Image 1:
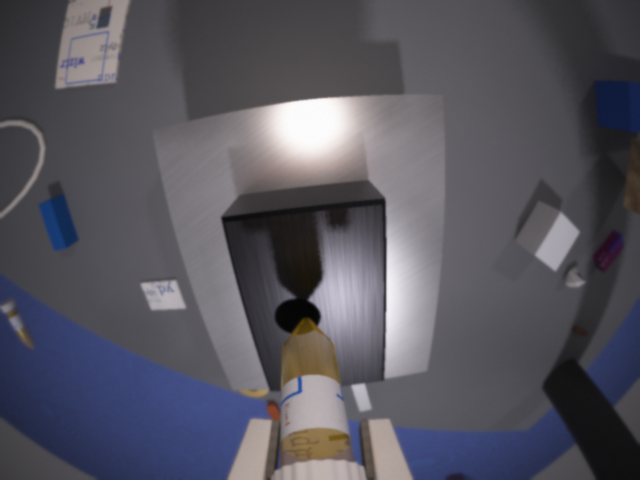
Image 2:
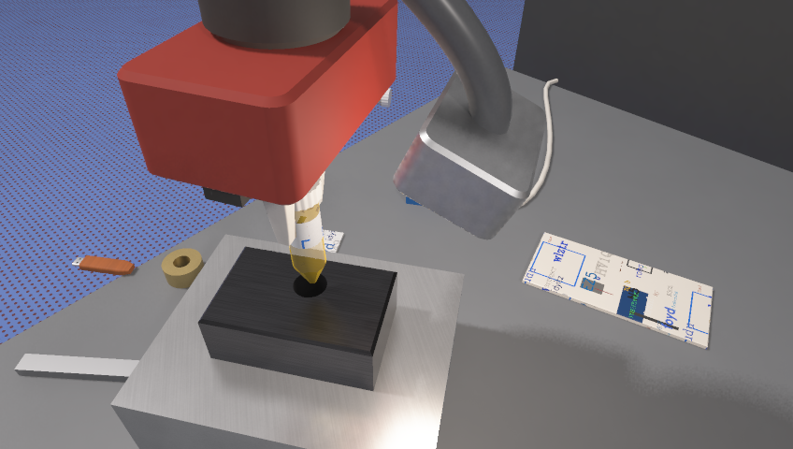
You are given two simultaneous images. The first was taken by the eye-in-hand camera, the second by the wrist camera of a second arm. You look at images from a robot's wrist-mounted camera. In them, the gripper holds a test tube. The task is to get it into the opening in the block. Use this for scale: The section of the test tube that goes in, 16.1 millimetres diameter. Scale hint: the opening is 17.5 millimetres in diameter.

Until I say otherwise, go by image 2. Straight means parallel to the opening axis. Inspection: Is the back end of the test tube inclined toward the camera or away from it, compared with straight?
The back end is inclined 2° toward the camera.
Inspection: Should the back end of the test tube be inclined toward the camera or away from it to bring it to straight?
The back end should be inclined 2° away from the camera.
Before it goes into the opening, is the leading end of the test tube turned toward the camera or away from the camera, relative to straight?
away
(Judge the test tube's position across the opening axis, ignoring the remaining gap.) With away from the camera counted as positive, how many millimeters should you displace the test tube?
5 mm
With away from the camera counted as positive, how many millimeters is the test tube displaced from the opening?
-5 mm
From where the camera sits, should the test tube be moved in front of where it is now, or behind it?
behind
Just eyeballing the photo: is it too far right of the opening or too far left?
It's too far right.
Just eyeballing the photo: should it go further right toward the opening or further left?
It should go further left.
